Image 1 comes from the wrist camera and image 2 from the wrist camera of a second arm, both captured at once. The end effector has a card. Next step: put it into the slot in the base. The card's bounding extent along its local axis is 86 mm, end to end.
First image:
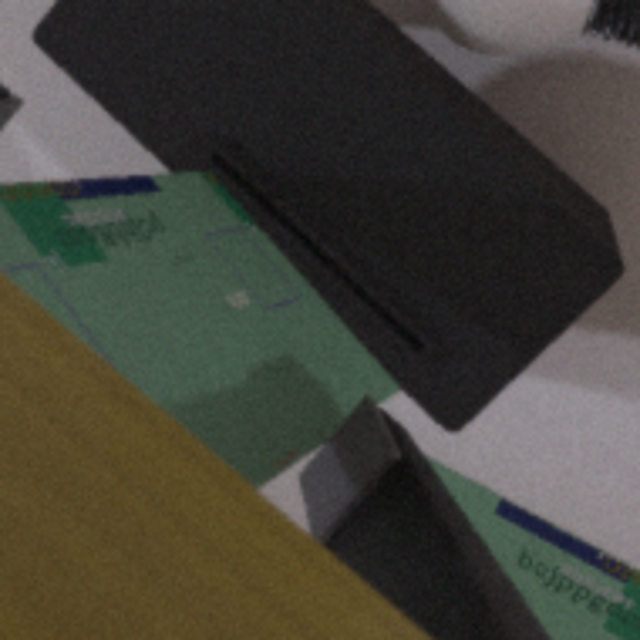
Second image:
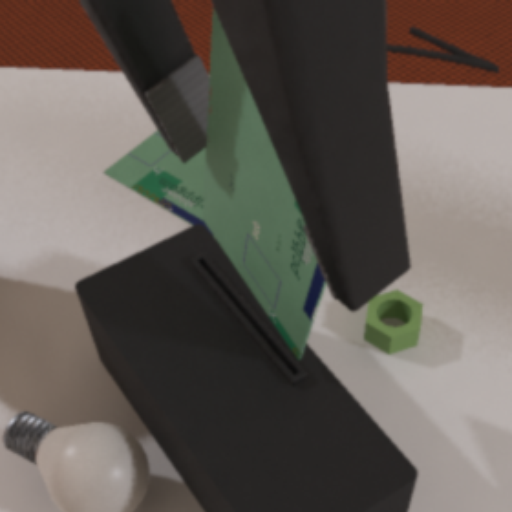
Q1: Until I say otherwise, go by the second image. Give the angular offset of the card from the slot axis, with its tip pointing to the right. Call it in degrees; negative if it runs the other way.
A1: -6.8
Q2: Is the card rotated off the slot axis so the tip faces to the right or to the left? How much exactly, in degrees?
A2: Left, 6.8°
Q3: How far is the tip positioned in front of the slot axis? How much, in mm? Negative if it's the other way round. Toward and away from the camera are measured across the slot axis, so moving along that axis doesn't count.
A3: -2.1
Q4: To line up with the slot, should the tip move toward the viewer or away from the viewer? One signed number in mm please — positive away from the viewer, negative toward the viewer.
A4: -2.1
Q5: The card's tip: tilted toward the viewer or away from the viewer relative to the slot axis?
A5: Away
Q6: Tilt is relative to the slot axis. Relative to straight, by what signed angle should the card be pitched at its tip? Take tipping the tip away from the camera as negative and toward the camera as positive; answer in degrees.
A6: +12.6°
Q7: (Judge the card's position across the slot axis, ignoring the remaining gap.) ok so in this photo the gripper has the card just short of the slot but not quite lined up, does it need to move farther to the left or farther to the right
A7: farther to the left
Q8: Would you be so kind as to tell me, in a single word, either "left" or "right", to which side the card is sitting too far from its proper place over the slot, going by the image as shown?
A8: right
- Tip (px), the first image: [299, 276]
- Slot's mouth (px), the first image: [314, 250]
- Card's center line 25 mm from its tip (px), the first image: [243, 292]
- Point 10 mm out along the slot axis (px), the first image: [304, 264]
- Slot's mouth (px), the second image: [246, 313]
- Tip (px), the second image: [250, 287]
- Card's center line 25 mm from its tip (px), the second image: [258, 240]
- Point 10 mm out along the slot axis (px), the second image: [244, 290]
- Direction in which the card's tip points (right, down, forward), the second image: [-0.11, 0.33, 0.94]
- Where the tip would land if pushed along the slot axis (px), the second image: [252, 307]
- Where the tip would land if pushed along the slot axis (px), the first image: [308, 262]
